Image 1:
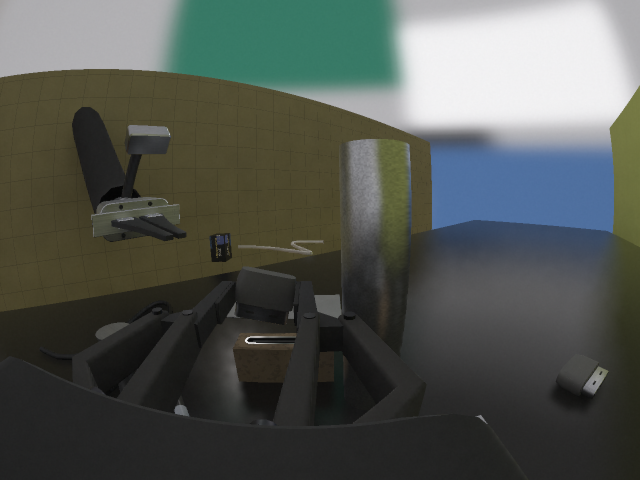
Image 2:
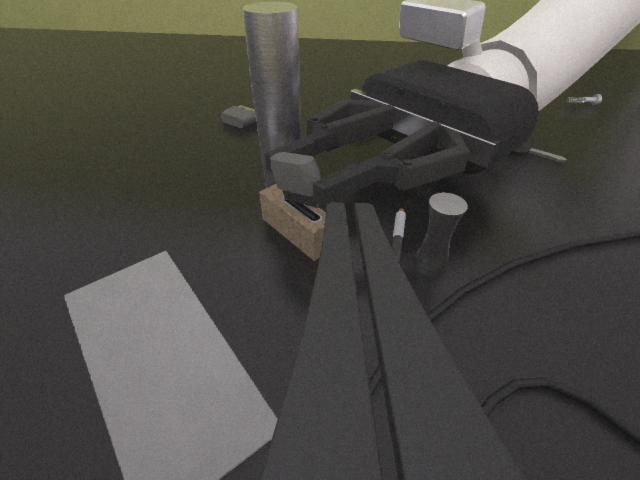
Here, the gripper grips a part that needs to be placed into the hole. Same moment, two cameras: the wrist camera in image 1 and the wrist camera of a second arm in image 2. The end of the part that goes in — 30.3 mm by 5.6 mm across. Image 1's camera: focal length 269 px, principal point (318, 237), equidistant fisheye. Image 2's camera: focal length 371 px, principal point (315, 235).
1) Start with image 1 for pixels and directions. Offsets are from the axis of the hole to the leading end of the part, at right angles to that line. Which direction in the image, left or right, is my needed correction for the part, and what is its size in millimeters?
Right, 6.4 mm
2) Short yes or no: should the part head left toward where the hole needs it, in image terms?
No
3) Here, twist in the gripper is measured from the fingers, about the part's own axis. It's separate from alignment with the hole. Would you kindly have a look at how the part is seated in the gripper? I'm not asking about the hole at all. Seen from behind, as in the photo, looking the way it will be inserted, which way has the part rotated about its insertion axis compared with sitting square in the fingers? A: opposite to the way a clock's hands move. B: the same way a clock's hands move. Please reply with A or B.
A
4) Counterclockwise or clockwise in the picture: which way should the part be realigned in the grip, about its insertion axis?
clockwise
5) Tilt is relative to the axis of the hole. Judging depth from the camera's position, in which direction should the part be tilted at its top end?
Toward the camera's position
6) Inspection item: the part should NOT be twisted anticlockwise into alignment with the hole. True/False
True
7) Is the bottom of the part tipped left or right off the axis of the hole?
left
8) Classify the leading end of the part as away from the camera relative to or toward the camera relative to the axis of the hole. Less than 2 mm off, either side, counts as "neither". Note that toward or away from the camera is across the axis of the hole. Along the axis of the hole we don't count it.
away
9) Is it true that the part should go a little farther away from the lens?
No
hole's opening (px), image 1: (273, 340)
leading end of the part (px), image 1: (260, 319)
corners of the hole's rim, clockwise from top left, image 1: (248, 337), (301, 337), (300, 342), (246, 342)
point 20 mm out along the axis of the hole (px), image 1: (270, 308)
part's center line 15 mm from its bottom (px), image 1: (264, 295)
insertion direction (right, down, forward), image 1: [0.03, 0.99, 0.14]
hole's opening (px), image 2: (301, 208)
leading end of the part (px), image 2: (303, 201)
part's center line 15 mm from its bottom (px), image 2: (297, 179)
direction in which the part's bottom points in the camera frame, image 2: [0.23, 0.80, 0.56]
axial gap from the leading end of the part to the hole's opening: 11.4 mm
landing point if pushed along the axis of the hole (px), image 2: (304, 216)
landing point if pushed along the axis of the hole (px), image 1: (262, 336)
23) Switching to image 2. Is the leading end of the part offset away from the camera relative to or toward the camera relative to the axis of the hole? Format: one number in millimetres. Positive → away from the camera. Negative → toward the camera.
-8.2
